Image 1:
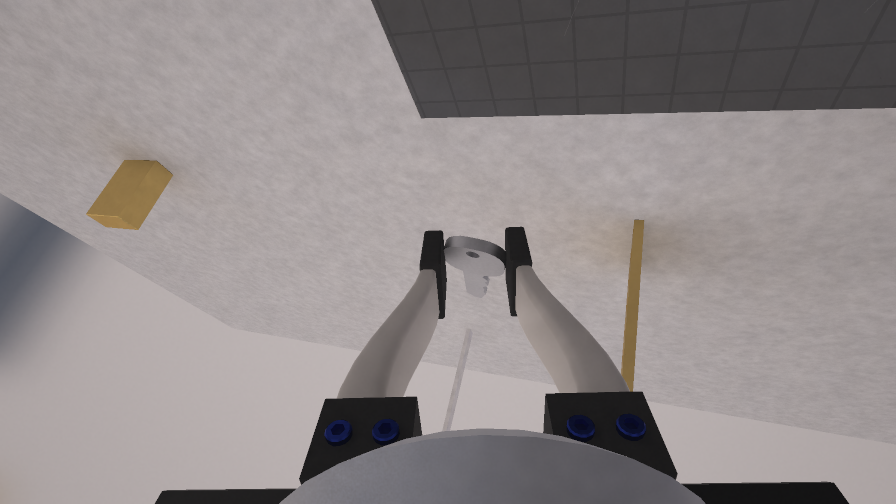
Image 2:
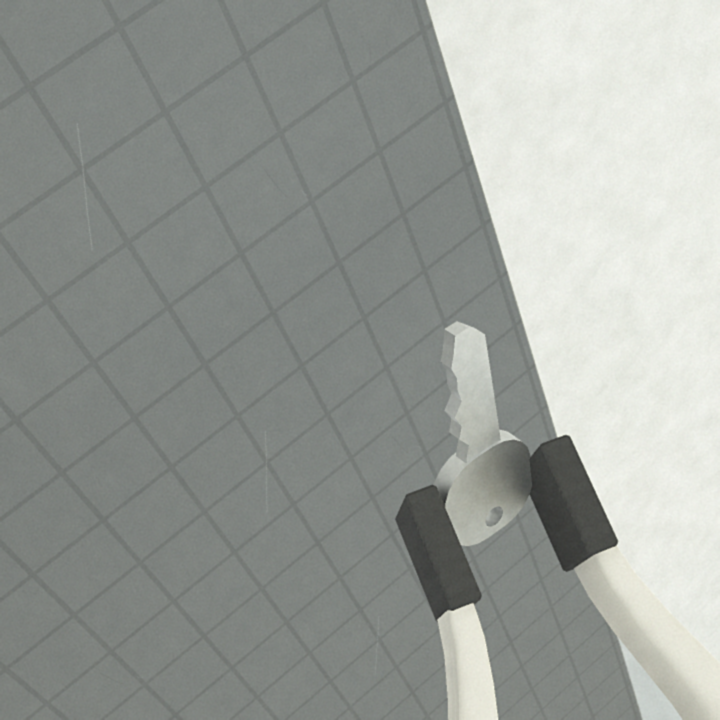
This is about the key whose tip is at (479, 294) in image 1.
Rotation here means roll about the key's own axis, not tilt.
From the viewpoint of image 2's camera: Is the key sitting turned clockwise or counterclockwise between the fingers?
Counterclockwise
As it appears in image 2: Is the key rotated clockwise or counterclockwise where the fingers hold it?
Counterclockwise
